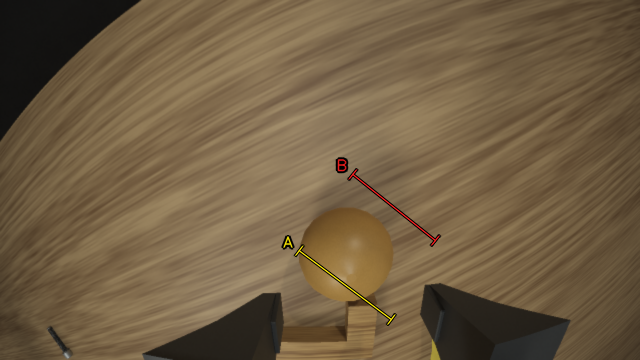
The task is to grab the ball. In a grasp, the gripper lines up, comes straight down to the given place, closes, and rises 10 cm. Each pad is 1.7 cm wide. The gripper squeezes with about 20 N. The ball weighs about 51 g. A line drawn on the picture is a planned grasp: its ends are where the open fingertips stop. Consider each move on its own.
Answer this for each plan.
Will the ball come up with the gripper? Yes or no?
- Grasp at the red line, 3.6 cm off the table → No
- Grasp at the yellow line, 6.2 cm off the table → No
